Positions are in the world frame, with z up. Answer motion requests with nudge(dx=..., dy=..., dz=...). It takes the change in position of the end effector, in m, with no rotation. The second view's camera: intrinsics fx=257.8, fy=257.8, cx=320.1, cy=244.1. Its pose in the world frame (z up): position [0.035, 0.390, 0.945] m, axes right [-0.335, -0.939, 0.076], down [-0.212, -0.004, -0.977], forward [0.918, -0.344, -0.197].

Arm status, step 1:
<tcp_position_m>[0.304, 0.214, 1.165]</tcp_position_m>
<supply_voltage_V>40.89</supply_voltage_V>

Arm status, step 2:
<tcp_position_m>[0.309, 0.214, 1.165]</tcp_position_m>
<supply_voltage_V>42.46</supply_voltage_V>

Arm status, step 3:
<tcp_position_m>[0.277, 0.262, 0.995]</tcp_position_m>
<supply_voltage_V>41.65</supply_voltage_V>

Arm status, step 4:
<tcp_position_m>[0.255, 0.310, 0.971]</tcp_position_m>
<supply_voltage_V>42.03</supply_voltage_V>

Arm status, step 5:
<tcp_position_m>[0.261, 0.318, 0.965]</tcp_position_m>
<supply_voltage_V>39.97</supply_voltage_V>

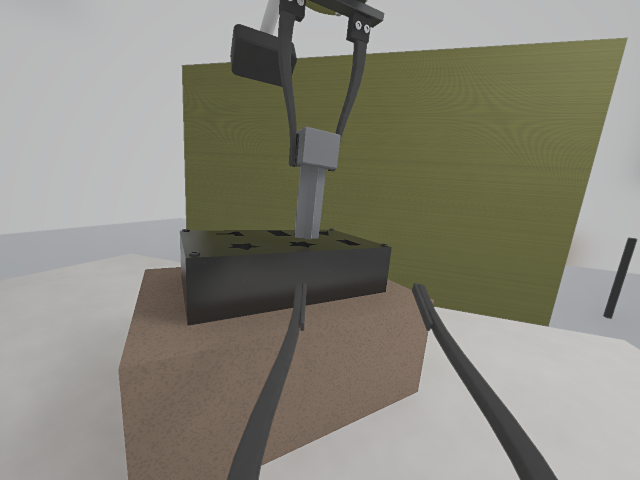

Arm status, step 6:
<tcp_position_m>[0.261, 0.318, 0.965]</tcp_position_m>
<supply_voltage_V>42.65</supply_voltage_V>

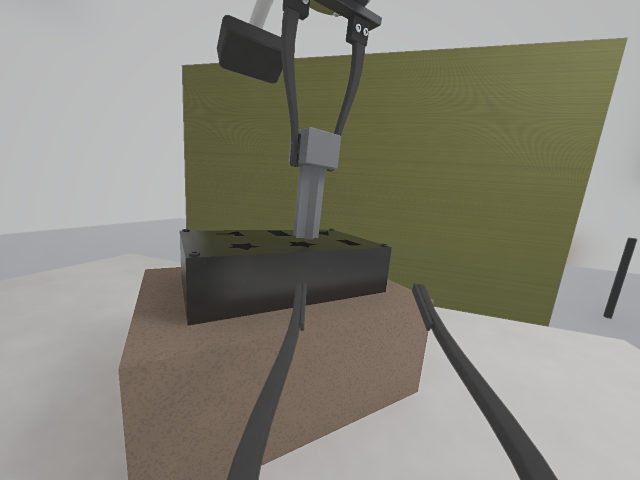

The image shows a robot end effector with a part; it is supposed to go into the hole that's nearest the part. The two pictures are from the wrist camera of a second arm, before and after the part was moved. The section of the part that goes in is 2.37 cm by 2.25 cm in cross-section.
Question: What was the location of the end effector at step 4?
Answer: [0.255, 0.310, 0.971]
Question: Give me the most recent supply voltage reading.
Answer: 42.65 V
